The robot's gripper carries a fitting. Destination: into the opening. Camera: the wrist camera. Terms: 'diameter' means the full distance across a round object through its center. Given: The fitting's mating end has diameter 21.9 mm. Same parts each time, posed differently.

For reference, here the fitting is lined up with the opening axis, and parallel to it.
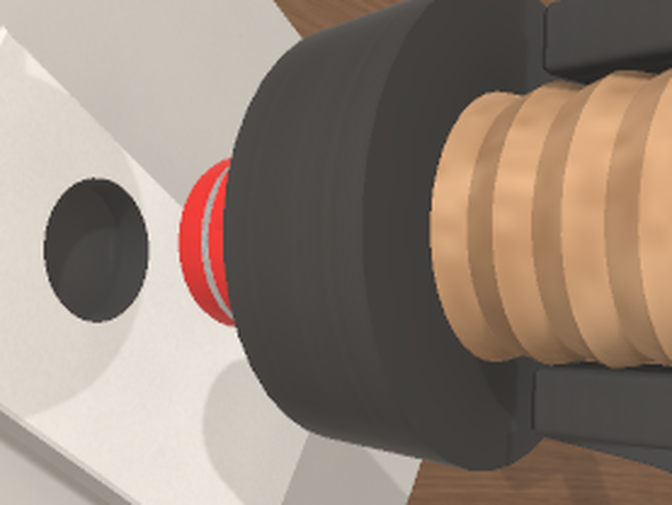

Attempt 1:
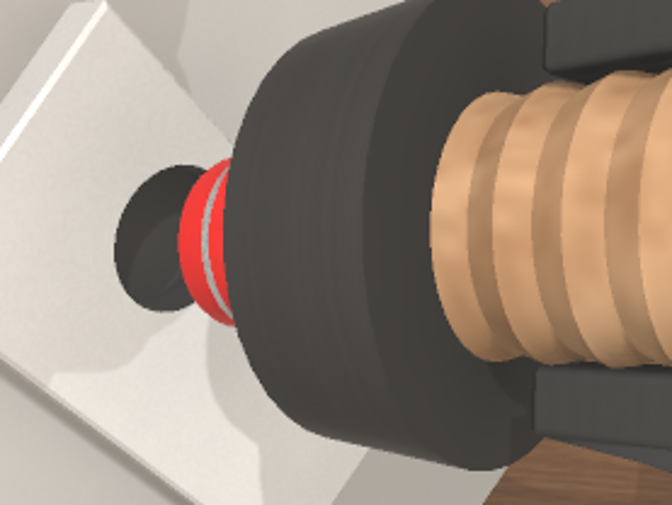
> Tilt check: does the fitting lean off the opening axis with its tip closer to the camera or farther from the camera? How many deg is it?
7° closer
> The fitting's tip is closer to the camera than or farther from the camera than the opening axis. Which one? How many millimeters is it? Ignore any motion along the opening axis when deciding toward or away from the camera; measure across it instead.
4.5 mm closer
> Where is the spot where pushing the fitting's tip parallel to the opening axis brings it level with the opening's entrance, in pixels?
(155, 225)

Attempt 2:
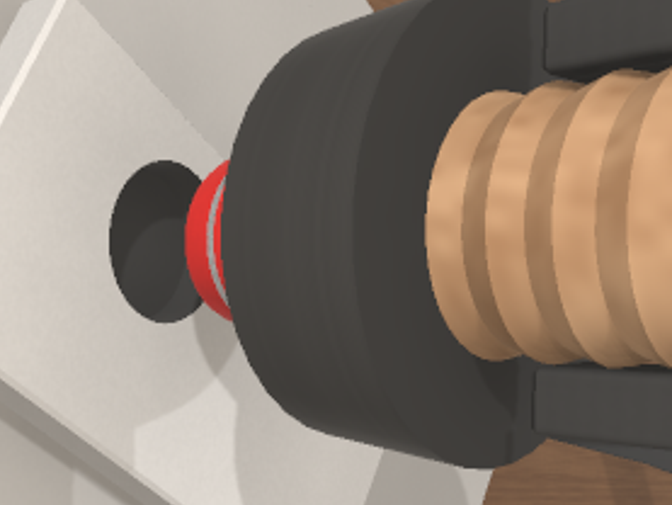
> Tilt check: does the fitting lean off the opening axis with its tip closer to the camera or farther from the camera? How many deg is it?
3° farther
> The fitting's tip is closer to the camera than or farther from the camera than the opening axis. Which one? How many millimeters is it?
4.8 mm farther
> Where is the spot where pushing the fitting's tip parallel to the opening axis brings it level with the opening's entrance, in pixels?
(191, 243)

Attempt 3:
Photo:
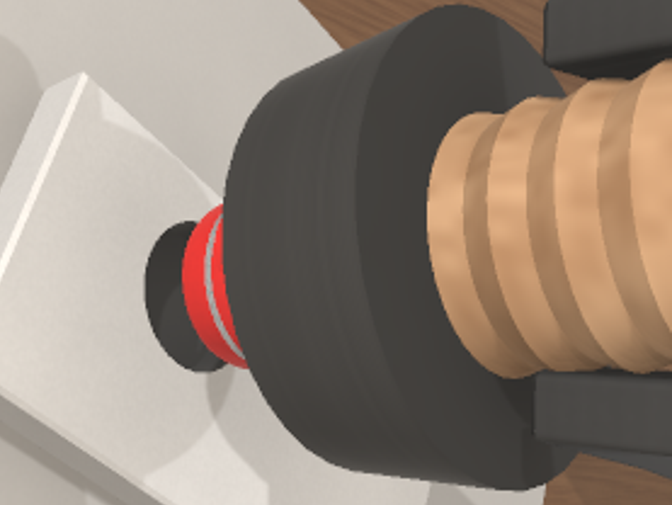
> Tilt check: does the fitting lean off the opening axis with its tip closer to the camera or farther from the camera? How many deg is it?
0°
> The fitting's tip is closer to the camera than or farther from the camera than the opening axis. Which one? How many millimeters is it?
5.6 mm closer
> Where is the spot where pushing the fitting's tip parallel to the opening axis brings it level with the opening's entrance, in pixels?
(171, 296)

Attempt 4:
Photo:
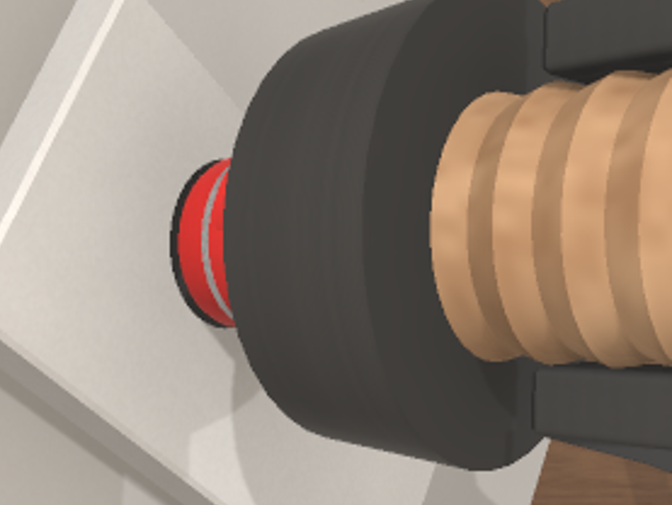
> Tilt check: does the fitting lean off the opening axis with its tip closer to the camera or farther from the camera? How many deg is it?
0°
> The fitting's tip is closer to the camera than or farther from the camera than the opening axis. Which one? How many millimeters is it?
0.0 mm
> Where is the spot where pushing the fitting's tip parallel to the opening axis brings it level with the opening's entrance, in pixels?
(227, 243)

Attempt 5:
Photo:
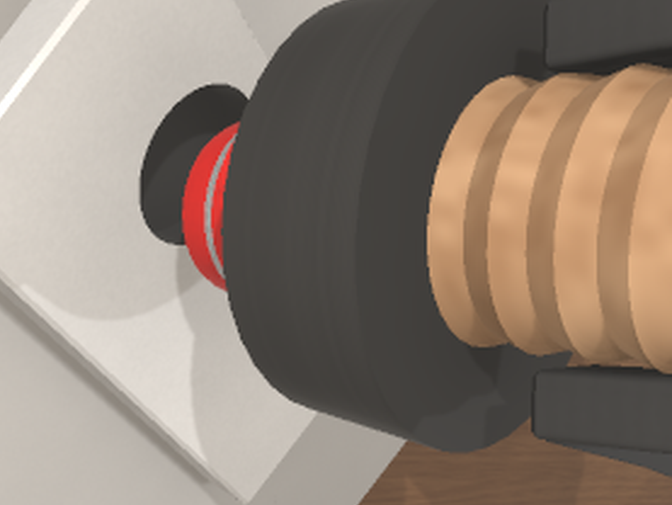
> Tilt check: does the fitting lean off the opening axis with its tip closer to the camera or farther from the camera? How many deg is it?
3° farther
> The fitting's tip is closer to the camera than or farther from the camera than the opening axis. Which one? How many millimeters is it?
0.6 mm farther
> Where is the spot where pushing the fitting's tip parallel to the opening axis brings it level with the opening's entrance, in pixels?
(193, 192)

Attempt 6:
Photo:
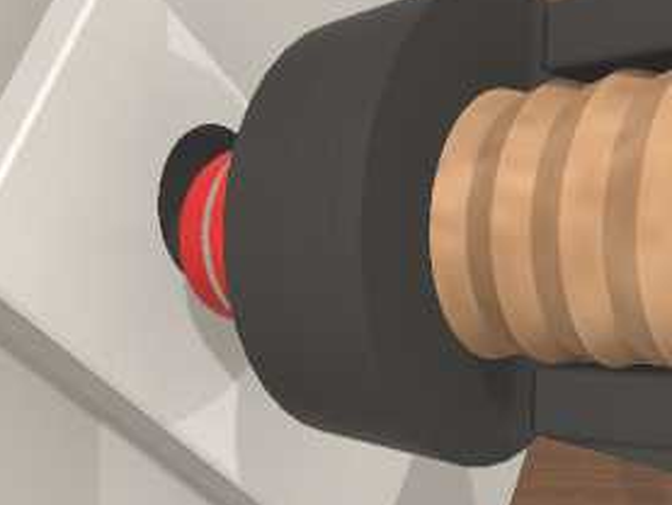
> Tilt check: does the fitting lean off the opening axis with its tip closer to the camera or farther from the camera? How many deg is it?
0°
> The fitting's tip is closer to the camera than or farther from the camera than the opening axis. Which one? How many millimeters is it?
2.2 mm closer
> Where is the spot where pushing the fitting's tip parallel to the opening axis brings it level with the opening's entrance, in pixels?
(205, 237)

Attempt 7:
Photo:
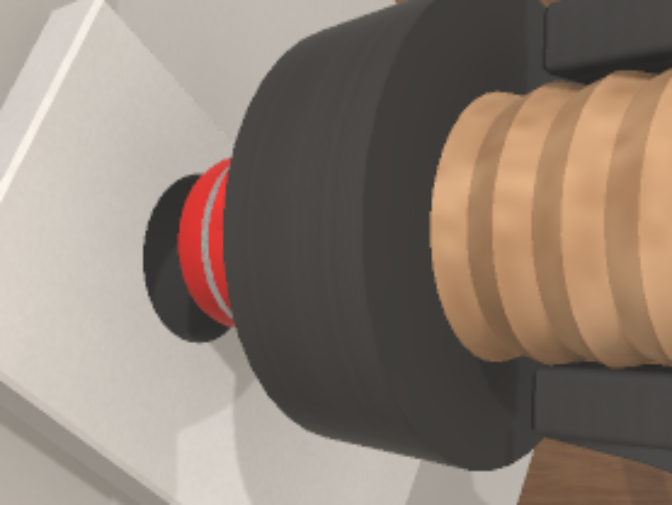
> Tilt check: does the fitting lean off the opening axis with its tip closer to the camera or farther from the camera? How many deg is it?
0°
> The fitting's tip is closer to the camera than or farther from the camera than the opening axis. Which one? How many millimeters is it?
3.0 mm farther
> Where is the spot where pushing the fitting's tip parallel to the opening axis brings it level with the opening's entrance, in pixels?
(217, 243)
